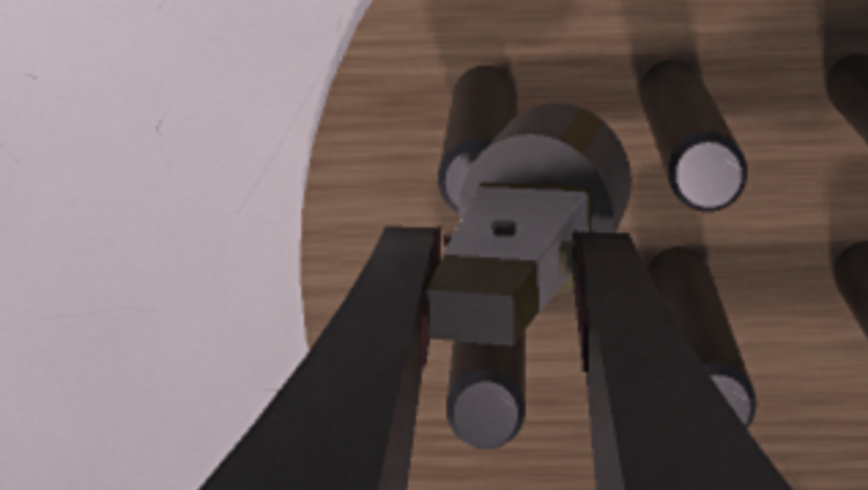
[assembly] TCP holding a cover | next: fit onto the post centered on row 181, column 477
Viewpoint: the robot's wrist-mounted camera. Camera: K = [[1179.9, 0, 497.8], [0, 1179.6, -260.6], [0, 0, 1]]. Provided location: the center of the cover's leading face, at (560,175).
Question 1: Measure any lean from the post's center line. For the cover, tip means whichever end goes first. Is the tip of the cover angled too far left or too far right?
Too far right
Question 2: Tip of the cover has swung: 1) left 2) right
2
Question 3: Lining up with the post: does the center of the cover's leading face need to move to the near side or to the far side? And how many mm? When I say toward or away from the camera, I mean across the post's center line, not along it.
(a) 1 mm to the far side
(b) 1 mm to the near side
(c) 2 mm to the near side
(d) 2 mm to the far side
d
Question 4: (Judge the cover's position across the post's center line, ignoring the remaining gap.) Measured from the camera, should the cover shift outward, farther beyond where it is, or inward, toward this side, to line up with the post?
Outward
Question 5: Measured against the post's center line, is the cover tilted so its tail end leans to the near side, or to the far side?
near side
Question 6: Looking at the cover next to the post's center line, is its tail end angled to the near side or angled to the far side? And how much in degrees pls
3 degrees to the near side
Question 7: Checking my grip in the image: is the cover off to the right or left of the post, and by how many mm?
Right, 13 mm
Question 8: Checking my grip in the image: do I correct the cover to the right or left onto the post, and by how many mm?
Left, 13 mm
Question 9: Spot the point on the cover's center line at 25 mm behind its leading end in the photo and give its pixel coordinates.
(523,233)
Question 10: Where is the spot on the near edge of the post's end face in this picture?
(477,150)
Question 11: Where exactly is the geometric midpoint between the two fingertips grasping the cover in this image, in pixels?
(506,249)
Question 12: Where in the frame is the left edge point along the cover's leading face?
(491,169)
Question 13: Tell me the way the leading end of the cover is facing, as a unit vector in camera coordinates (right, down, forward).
[0.25, 0.05, 0.97]
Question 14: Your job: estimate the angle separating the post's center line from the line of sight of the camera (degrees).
20
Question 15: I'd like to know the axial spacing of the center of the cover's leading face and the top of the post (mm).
3
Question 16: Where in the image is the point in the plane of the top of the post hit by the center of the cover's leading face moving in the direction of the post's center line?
(560,168)
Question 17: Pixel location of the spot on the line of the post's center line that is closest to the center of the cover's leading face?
(476,188)
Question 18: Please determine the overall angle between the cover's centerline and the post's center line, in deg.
14
